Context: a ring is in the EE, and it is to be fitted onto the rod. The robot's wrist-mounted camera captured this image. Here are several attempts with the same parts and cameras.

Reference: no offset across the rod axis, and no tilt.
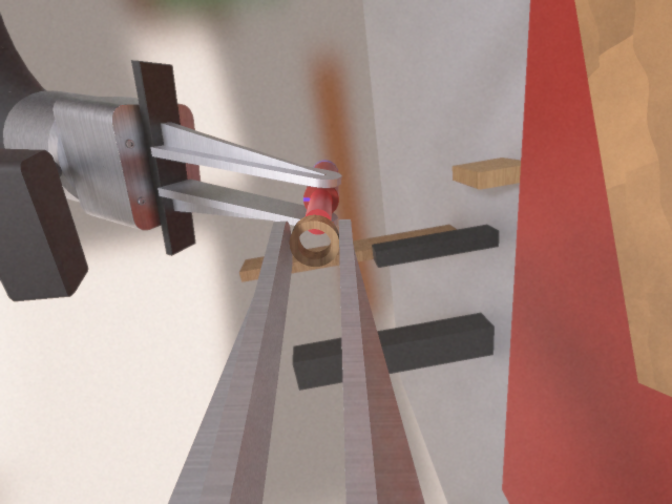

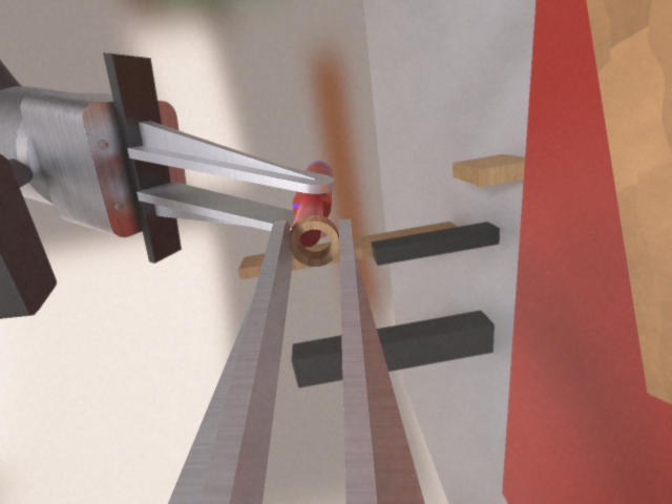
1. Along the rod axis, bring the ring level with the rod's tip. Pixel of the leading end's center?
(315, 235)

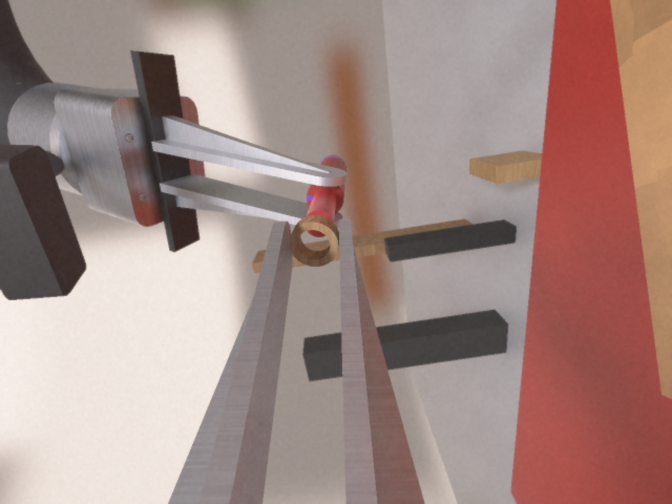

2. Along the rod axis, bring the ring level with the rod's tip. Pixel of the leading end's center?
(318, 228)

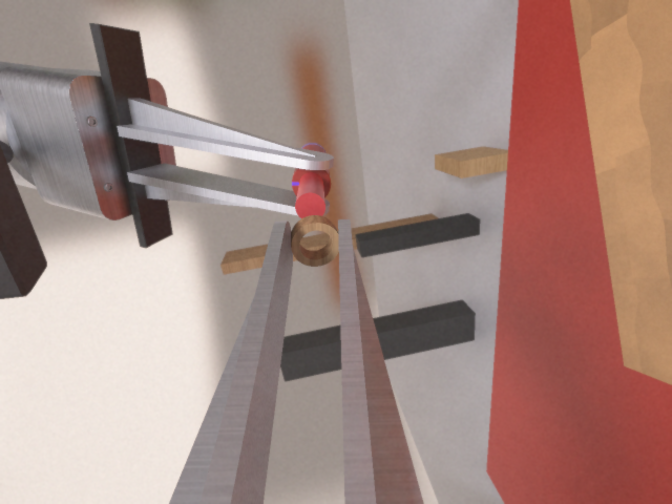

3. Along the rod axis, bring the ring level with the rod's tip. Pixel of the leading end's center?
(314, 230)

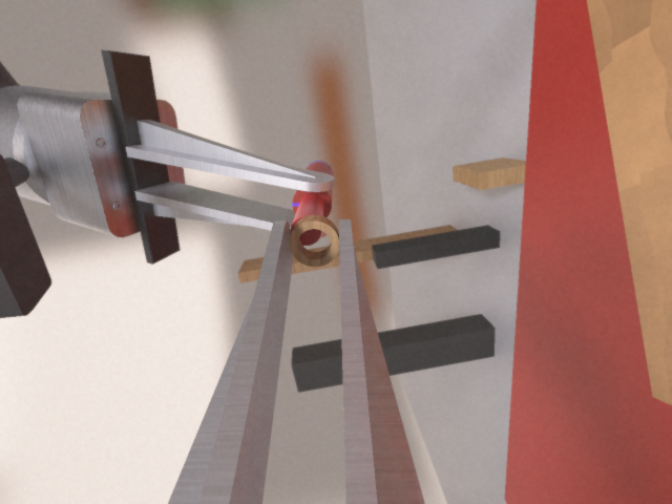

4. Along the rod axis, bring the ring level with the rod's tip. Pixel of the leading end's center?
(315, 237)
